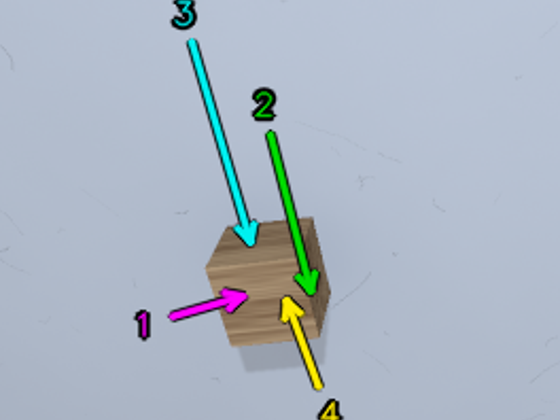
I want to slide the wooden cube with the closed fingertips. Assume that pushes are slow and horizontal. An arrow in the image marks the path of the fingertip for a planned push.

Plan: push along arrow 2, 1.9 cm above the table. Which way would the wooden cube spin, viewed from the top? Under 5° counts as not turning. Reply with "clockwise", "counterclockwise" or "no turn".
clockwise
